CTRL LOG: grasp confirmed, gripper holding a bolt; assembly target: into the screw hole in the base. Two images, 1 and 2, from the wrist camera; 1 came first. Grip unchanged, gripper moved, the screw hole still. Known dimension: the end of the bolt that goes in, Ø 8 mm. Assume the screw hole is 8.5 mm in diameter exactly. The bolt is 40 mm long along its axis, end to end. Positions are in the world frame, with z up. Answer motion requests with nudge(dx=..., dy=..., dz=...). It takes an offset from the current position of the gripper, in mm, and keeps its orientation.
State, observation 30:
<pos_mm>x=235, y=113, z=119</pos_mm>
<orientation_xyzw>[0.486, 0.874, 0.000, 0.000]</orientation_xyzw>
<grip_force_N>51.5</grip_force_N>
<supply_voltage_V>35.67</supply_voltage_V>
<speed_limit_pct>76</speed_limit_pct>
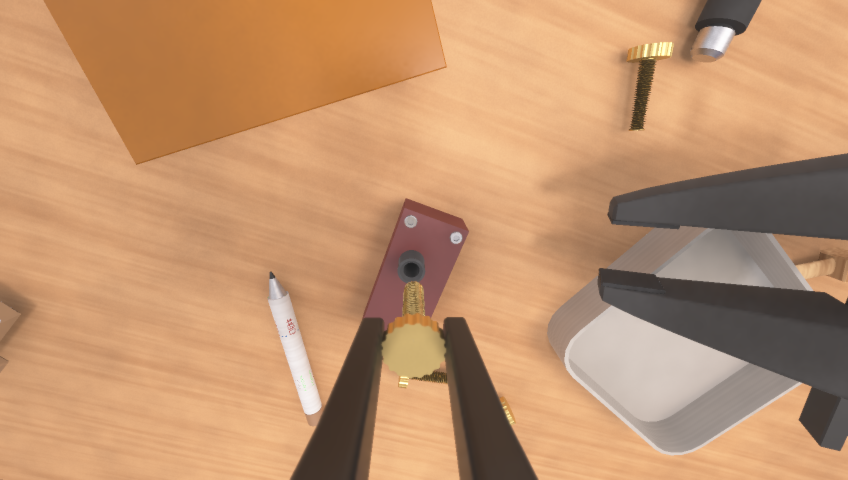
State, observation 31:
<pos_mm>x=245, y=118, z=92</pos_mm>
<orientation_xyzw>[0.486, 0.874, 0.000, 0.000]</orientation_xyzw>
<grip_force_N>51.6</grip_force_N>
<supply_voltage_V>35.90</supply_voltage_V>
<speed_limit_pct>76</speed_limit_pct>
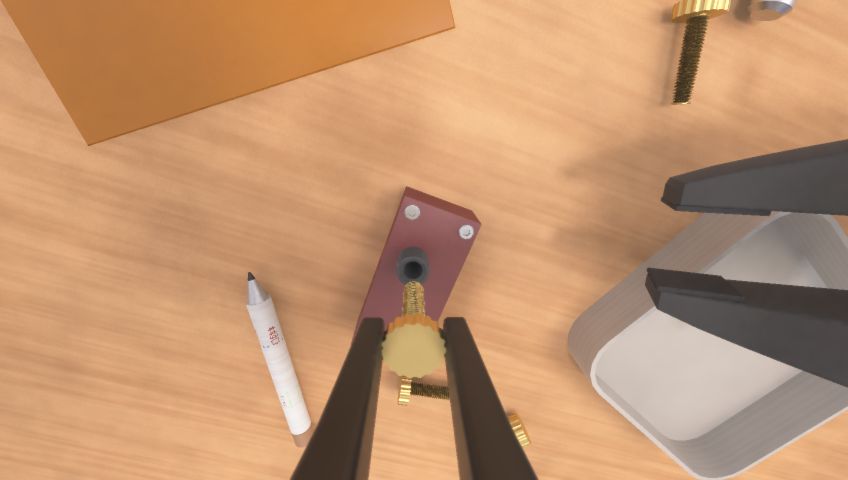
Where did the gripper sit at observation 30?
x=235, y=113, z=119
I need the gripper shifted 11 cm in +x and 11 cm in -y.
nudge(dx=110, dy=-110, dz=0)
